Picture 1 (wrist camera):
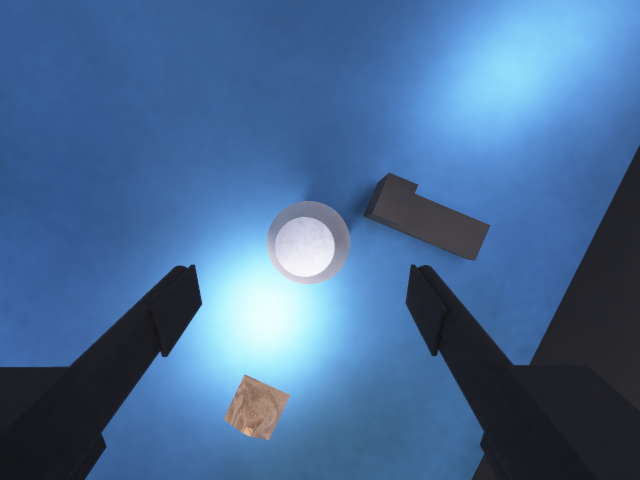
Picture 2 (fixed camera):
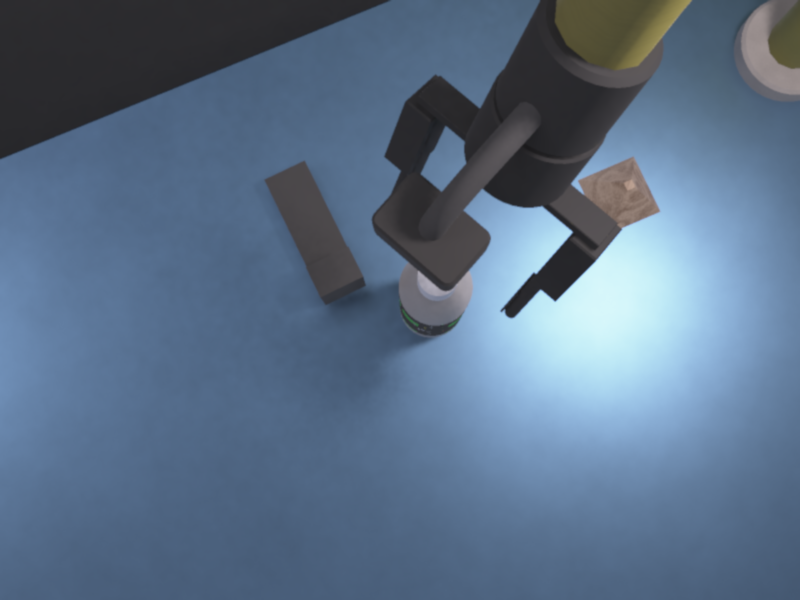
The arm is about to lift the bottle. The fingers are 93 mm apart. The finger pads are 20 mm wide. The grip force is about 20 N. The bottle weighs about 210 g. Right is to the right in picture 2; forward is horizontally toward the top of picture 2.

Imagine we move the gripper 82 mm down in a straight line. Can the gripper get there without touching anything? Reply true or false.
true
